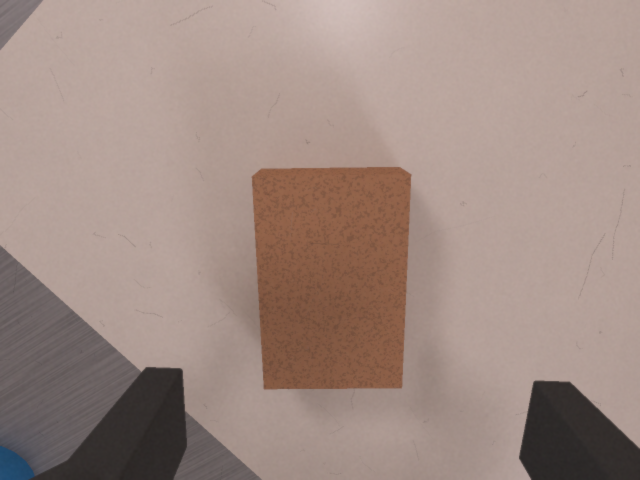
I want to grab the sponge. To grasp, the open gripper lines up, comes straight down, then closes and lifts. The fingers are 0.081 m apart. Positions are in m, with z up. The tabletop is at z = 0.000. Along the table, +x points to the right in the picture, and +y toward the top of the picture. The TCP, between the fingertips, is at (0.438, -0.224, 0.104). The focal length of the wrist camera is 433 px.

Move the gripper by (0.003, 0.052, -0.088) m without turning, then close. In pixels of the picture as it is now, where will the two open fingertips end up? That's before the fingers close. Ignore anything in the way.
(248, 156) and (450, 163)

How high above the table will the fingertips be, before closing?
0.017 m

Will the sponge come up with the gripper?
Yes

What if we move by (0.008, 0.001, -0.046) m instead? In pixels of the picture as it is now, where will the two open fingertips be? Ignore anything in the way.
(251, 318) and (489, 327)

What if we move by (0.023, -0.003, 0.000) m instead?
(282, 419) and (621, 431)

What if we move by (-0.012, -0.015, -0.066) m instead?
(209, 332) and (414, 339)
